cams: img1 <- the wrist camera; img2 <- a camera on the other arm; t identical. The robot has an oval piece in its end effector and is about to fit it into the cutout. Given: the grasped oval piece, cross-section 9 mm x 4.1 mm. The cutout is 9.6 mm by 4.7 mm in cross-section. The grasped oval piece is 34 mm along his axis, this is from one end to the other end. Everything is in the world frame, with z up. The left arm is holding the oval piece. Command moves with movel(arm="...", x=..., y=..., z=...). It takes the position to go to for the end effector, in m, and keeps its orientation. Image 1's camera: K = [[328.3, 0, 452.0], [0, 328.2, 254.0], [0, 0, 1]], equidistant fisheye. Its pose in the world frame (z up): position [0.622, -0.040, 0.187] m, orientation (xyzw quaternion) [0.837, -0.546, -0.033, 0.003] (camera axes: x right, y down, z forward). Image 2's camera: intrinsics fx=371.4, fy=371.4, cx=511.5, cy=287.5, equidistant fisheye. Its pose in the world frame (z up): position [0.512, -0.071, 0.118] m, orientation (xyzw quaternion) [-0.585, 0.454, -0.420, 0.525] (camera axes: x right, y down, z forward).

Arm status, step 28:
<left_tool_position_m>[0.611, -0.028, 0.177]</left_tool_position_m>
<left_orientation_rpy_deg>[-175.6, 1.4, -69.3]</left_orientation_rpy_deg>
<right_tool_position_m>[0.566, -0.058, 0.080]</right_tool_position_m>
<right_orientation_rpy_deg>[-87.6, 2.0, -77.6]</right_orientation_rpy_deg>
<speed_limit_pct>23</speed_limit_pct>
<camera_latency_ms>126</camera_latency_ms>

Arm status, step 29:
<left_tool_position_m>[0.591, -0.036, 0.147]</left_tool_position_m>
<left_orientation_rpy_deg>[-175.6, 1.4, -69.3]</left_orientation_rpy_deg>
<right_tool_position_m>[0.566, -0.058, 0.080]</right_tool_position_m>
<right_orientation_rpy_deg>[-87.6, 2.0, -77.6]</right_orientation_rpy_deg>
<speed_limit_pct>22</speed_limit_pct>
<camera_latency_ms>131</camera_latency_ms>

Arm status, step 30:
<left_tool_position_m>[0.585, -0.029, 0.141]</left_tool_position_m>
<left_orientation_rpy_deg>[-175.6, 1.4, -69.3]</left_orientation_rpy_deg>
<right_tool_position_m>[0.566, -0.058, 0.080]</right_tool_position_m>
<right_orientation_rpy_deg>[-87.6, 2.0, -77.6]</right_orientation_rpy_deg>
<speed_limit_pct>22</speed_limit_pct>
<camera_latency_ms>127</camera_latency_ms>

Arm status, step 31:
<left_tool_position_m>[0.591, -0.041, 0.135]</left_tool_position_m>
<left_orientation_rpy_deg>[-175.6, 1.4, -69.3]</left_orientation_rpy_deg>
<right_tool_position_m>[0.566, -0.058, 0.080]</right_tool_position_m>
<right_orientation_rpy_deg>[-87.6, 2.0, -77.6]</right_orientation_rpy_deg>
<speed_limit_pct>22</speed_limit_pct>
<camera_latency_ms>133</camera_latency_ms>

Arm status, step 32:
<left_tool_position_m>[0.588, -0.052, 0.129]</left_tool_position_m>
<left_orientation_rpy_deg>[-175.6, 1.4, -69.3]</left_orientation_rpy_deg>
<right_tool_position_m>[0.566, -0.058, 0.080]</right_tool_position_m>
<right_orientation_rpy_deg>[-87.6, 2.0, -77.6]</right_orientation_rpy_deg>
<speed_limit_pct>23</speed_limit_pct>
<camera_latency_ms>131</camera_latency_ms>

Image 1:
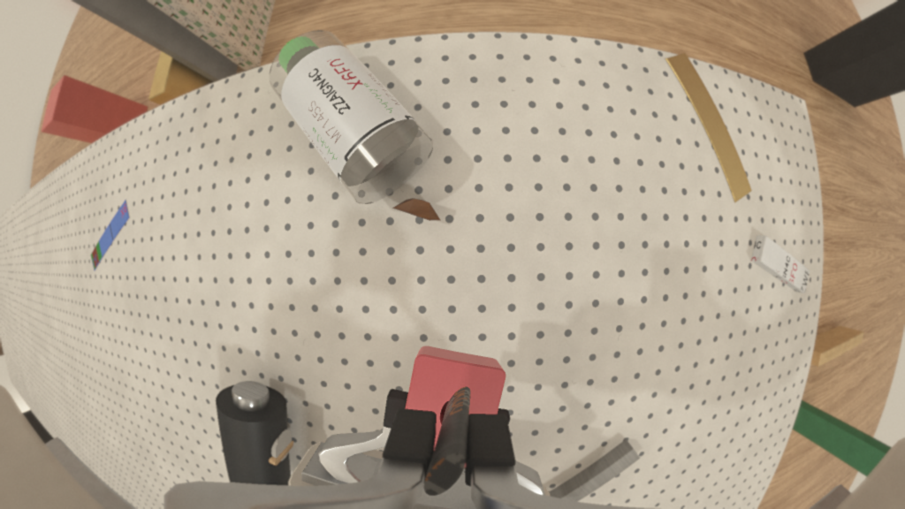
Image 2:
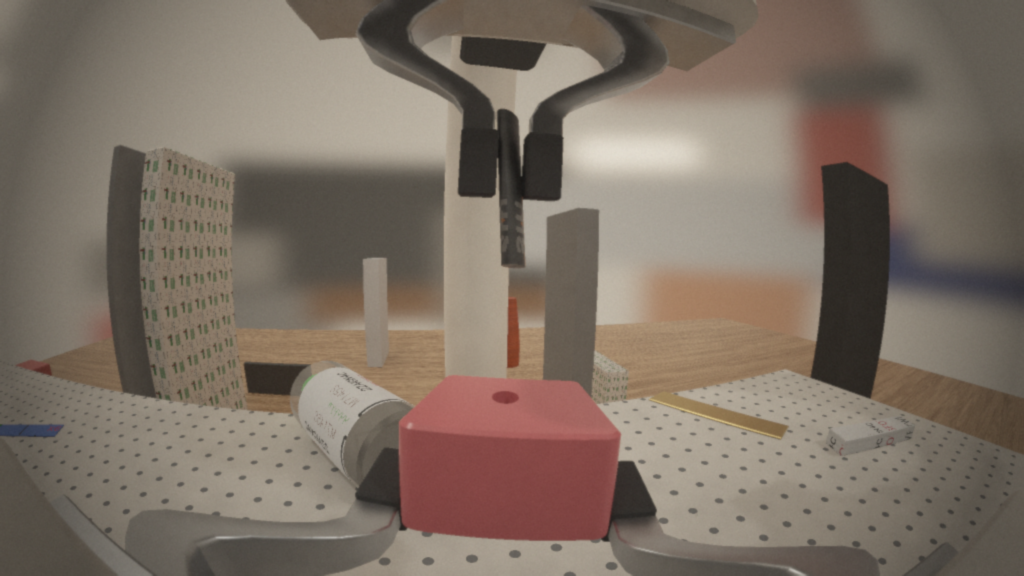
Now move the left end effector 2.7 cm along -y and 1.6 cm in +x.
movel(arm="left", x=0.604, y=-0.079, z=0.129)
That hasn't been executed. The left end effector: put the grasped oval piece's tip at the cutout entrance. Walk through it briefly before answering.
Now at [0.588, -0.052, 0.129]
Move by [-0.016, -0.003, -0.022]
x: 0.588 - 0.016 = 0.572
y: -0.052 - 0.003 = -0.055
z: 0.129 - 0.022 = 0.107
Final answer: movel(arm="left", x=0.572, y=-0.055, z=0.107)
